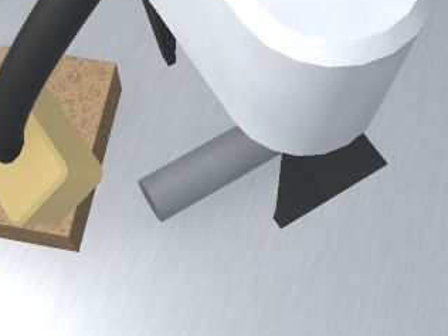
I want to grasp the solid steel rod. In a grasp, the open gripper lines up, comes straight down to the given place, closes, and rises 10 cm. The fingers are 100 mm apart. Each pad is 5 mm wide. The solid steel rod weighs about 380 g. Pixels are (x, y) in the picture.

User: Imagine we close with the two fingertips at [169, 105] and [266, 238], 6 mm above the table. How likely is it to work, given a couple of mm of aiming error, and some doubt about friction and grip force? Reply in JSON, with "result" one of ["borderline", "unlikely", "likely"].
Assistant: {"result": "likely"}
